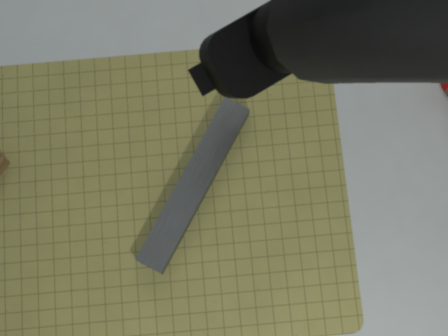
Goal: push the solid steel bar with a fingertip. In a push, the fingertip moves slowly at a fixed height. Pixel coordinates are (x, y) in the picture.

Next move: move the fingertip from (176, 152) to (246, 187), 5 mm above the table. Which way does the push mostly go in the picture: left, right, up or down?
right

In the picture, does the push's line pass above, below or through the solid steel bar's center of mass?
Above it

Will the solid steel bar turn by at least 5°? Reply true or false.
true
